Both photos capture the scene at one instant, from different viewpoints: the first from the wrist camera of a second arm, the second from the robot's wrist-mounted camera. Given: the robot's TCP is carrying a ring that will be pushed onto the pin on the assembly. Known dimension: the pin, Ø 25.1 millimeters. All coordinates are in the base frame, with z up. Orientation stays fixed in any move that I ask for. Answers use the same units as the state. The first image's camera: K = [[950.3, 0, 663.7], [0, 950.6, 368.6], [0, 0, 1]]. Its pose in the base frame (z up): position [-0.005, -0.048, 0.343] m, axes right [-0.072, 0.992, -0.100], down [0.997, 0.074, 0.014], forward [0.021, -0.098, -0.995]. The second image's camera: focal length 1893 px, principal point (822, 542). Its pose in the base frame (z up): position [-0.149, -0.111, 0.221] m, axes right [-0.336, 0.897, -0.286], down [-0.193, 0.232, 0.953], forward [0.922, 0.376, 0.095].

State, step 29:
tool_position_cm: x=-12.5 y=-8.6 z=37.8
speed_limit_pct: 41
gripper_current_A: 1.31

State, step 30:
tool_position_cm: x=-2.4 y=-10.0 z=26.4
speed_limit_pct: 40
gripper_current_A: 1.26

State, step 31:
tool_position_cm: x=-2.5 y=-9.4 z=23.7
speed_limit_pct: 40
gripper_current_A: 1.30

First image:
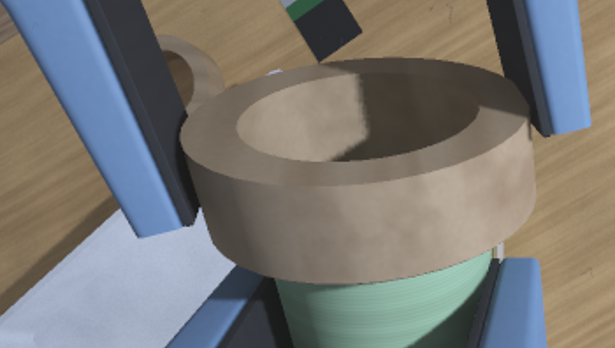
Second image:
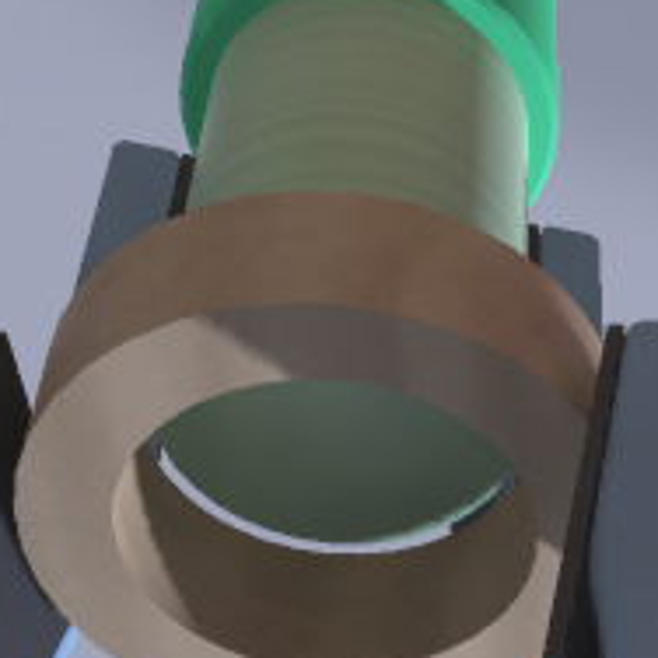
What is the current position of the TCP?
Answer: x=-2.5 y=-9.4 z=23.7
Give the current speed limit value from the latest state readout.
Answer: 40%
